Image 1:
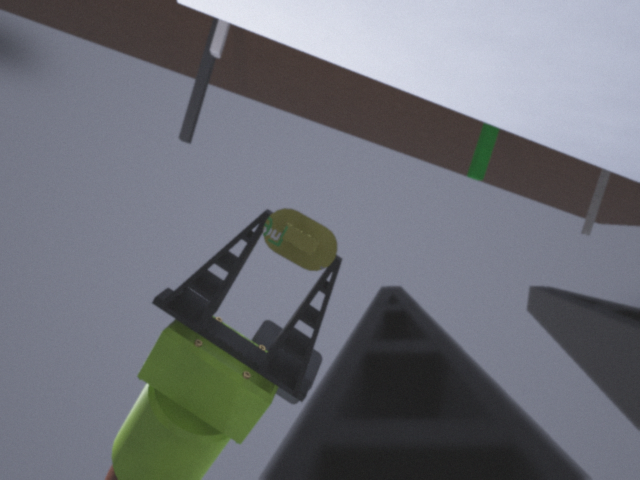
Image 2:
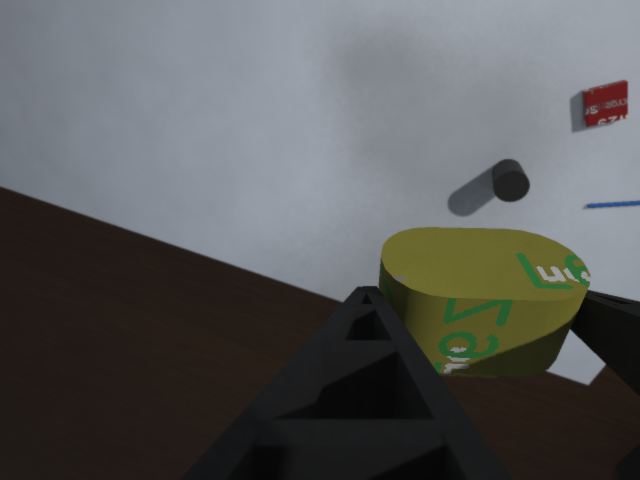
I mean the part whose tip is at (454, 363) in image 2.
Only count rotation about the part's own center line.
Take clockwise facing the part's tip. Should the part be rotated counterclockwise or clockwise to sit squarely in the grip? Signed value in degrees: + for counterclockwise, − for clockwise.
-4
